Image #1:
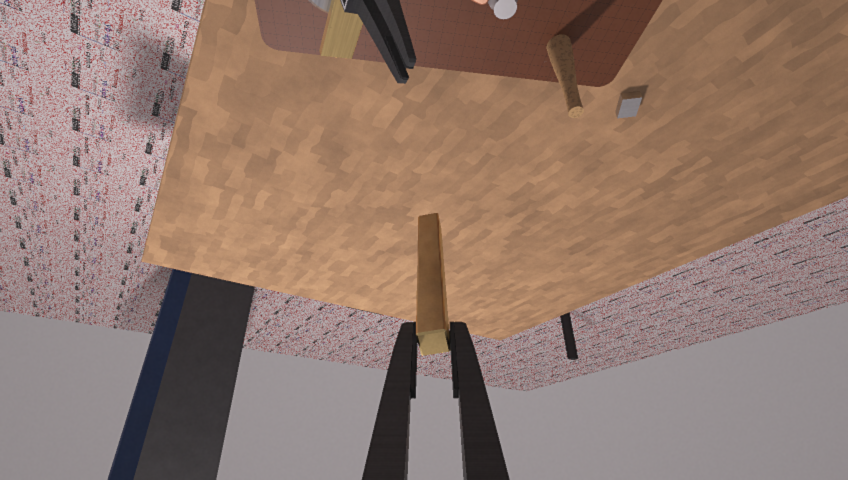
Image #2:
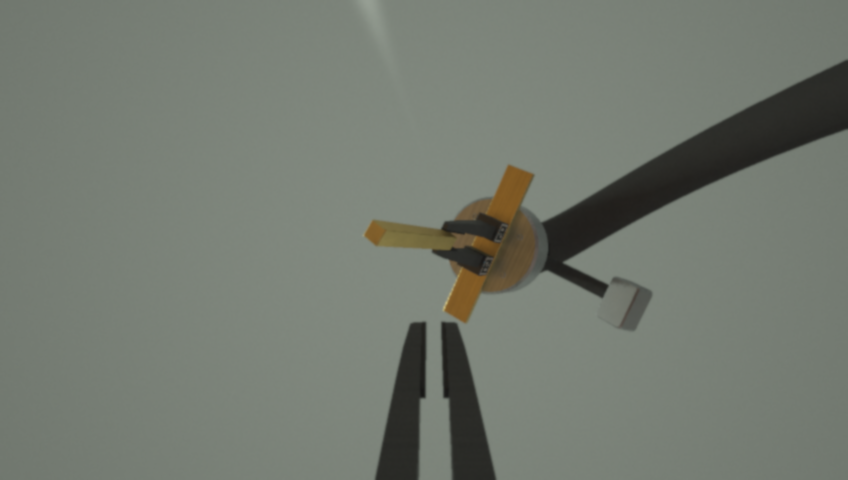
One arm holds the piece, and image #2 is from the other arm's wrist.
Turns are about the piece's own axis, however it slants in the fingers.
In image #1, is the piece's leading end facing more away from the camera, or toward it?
Away
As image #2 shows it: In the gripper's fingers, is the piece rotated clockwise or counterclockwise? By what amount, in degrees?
Clockwise, 10.1 degrees
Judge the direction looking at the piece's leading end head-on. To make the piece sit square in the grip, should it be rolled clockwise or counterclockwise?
Counterclockwise
